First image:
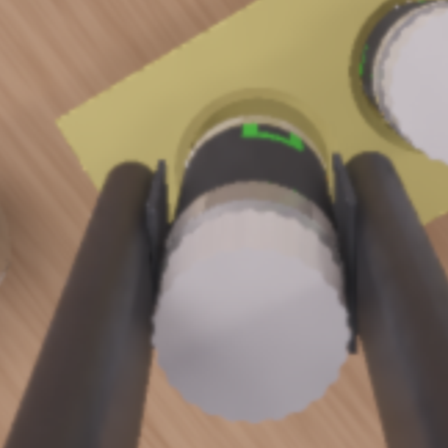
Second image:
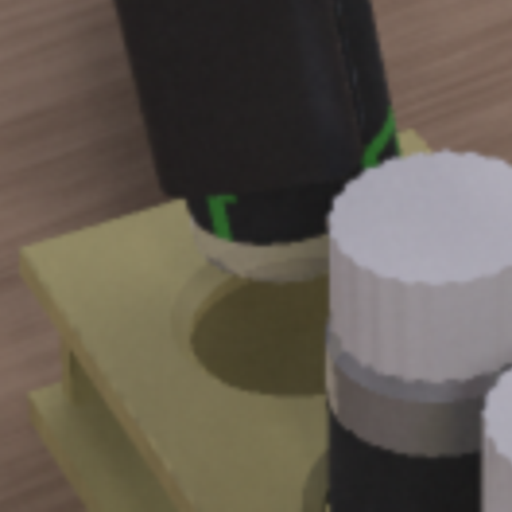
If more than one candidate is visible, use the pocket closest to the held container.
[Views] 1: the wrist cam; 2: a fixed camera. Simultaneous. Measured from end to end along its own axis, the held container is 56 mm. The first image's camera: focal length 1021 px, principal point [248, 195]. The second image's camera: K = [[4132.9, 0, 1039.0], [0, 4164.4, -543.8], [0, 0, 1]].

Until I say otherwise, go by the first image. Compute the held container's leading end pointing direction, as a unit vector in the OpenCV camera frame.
[0.02, -0.33, 0.94]

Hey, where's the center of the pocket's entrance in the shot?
[257, 170]

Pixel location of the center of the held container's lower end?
[255, 181]

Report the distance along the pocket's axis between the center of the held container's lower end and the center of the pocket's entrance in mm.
12 mm

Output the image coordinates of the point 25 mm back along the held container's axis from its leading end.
[253, 237]

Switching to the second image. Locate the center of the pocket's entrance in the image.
[305, 312]

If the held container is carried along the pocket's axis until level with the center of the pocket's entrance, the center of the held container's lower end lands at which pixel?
[306, 311]

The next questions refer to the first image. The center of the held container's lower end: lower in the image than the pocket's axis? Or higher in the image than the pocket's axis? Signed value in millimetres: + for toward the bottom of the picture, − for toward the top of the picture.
0

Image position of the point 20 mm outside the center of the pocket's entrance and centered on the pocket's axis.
[254, 191]

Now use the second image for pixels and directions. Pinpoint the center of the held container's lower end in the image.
[304, 225]

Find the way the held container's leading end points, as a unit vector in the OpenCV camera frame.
[0.09, 0.89, 0.45]

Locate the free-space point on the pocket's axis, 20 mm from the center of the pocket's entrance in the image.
[301, 162]

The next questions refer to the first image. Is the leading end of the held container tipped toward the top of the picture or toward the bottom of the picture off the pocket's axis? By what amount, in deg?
8.6 deg up

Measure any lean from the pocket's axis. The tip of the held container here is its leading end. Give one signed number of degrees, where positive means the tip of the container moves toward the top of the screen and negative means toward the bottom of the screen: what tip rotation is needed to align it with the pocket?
-8.6

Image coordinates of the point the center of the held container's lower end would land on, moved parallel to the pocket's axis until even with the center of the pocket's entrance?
[257, 169]
